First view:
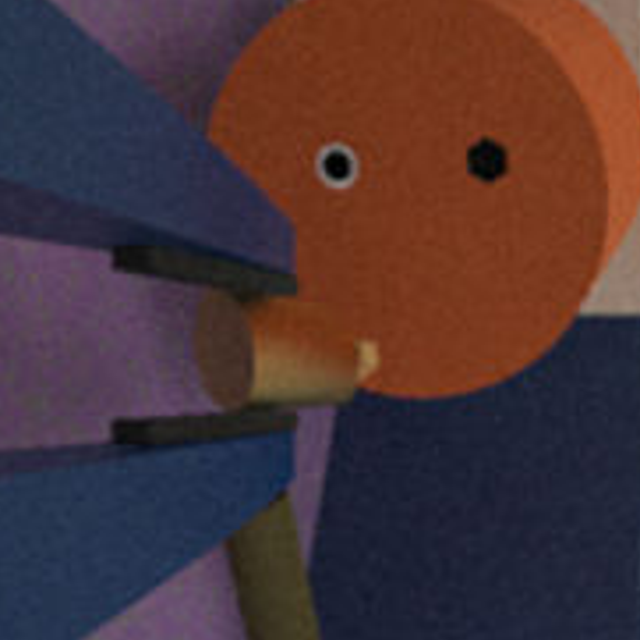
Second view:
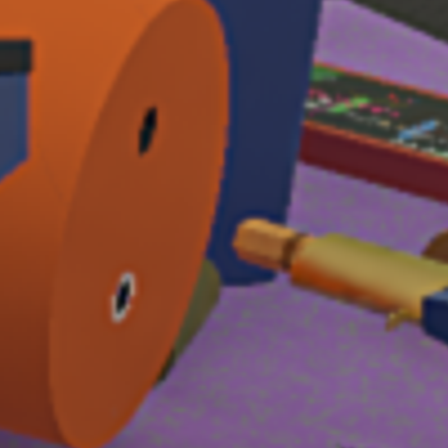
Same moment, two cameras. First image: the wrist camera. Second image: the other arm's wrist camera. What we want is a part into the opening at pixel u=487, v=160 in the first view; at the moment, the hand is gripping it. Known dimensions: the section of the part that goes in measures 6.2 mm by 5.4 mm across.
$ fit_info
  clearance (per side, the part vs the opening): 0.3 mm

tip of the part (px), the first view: (361, 357)
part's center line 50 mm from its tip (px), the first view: (227, 349)
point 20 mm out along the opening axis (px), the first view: (449, 189)
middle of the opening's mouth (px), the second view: (147, 131)
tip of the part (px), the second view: (245, 238)
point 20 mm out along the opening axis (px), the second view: (291, 164)
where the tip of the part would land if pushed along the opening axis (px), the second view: (194, 226)
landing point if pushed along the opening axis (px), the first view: (378, 341)
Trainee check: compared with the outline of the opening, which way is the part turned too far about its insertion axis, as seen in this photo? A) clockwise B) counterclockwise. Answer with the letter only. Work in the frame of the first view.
B
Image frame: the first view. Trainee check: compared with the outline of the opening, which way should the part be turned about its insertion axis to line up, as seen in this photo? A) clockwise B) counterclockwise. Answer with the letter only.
A
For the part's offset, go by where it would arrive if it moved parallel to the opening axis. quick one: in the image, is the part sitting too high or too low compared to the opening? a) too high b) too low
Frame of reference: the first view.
b
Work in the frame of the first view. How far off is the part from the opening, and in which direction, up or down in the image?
29 mm down
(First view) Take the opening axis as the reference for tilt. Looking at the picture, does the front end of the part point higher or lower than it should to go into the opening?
lower
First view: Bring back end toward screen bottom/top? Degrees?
Toward screen bottom, 20°
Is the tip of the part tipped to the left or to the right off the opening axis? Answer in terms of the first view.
left
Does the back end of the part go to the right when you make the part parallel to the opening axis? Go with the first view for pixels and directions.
no
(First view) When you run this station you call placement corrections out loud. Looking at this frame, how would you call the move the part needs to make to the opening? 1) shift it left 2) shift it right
2
